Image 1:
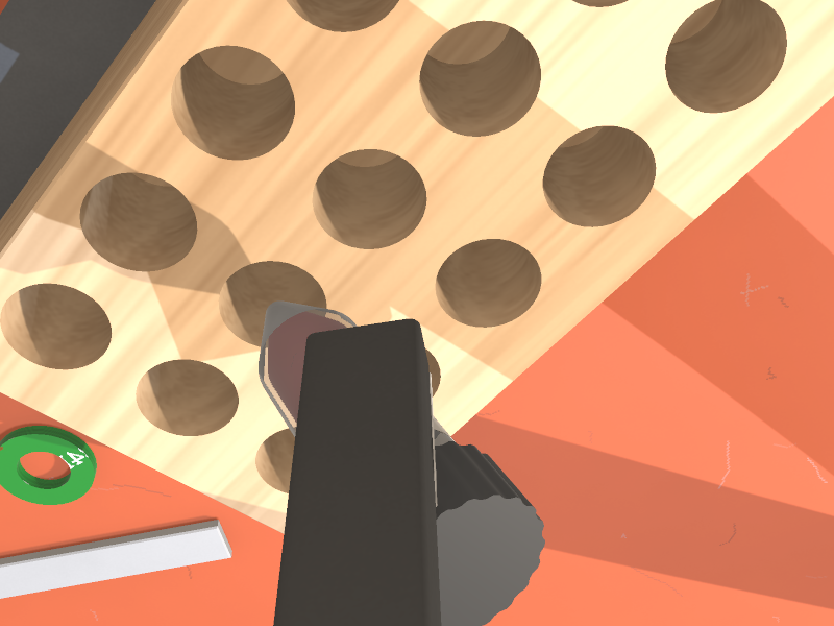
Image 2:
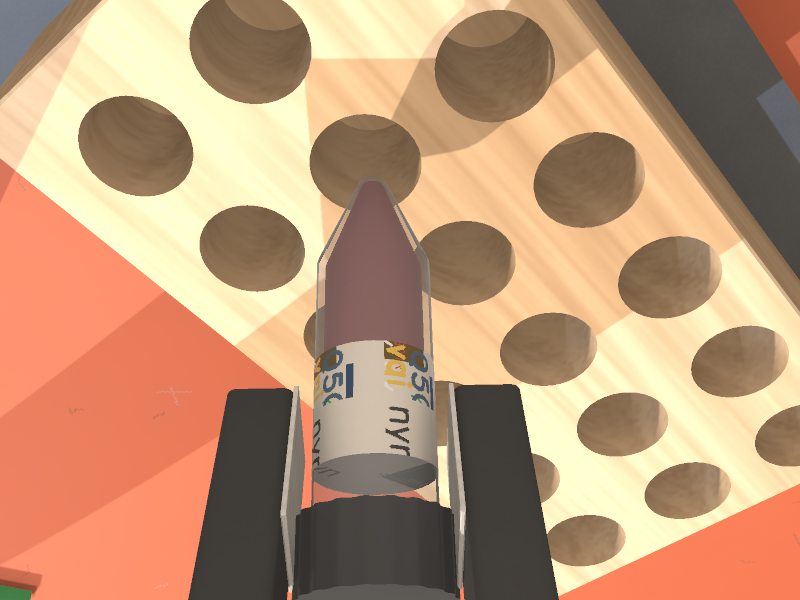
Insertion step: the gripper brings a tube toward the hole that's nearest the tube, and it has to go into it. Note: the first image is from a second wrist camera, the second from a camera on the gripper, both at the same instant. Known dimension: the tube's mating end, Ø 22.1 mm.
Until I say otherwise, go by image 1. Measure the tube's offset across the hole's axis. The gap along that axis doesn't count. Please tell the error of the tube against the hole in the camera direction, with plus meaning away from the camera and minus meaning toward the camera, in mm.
-2.0 mm
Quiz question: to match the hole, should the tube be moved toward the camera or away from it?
Away from it
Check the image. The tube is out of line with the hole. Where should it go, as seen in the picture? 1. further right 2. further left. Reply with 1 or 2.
2
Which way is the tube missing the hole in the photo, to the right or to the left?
It's missing it to the right.
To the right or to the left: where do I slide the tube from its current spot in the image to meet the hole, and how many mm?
To the left, 1.2 mm
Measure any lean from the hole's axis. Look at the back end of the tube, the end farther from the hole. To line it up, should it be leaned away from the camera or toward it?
Away
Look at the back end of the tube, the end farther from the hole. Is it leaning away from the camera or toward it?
Toward it
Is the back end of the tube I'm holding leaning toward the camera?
Yes.
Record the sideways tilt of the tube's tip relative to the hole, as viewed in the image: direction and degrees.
Left, 21°
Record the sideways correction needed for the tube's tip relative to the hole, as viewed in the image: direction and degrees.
Right, 21°
